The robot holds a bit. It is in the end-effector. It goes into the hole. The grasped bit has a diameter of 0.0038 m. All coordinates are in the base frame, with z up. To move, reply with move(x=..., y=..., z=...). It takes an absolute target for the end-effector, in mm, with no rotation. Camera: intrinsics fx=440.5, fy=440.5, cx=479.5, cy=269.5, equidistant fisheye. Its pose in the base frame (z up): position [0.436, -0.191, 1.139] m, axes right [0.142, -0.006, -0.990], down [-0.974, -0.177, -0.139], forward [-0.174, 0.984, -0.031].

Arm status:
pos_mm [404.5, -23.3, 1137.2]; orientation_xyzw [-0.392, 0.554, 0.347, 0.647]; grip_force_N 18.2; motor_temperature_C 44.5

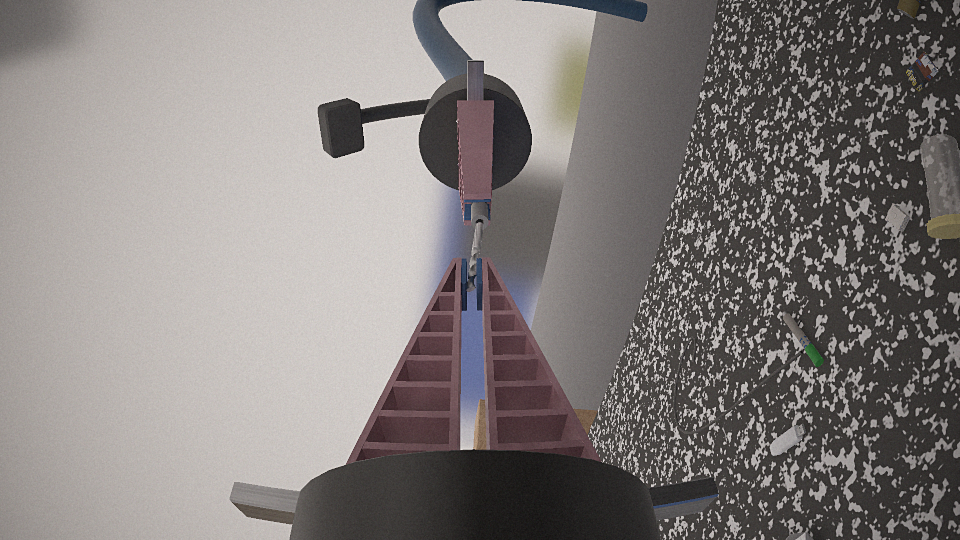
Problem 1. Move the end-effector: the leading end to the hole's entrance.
move(x=405.4, y=-14.3, z=1137.3)
